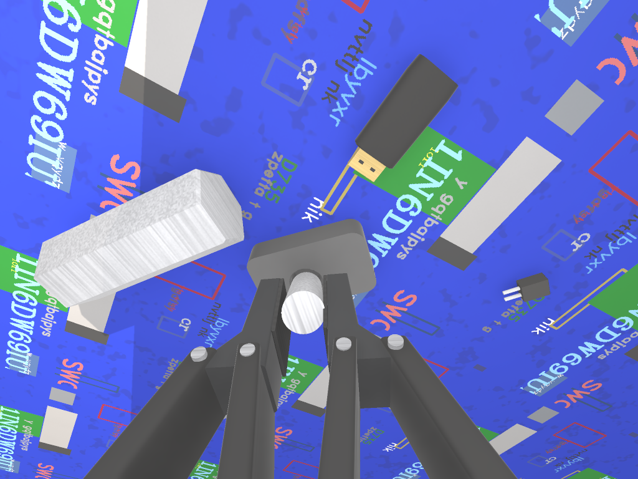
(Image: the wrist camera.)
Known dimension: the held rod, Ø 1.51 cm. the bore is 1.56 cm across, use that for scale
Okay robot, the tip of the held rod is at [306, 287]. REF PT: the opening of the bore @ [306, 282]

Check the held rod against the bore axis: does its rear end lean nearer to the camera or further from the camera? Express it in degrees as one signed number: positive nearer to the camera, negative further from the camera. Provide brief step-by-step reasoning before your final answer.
If it were straight, the held rod would be seen about 40° from end-on
It's seen about 10° from end-on
Its rear end leans 40 - 10 = 30° nearer to the camera, so its tip points further from the camera
Answer: +30
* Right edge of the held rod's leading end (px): [321, 288]
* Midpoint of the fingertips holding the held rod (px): [307, 299]
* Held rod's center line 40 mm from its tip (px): [304, 306]
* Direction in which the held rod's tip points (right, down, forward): [-0.01, -0.04, 1.00]
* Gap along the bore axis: 3.8 mm
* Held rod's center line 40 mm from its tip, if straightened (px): [301, 353]
